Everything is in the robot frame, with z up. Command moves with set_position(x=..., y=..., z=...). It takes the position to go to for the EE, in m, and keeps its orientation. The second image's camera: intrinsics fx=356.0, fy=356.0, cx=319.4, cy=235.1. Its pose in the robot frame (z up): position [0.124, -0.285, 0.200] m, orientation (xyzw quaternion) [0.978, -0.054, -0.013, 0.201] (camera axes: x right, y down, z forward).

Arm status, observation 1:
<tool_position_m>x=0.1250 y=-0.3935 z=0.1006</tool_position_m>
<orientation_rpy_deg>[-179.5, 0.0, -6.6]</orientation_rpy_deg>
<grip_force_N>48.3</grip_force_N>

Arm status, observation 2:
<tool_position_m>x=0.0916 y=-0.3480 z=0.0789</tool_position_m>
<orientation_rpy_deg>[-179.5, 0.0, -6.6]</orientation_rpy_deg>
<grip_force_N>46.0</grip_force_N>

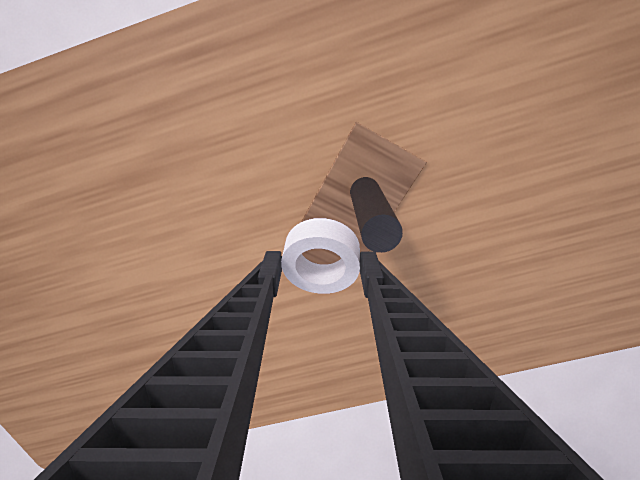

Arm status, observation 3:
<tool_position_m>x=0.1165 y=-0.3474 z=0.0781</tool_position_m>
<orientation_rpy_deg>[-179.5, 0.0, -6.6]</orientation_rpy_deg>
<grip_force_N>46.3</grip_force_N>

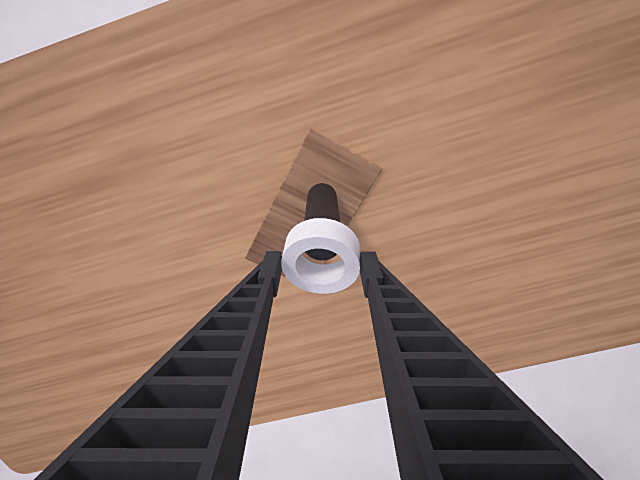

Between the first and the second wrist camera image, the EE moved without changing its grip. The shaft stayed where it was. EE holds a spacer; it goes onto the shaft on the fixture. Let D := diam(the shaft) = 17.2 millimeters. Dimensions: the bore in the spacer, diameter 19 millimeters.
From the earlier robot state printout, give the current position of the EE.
x=0.1165 y=-0.3474 z=0.0781
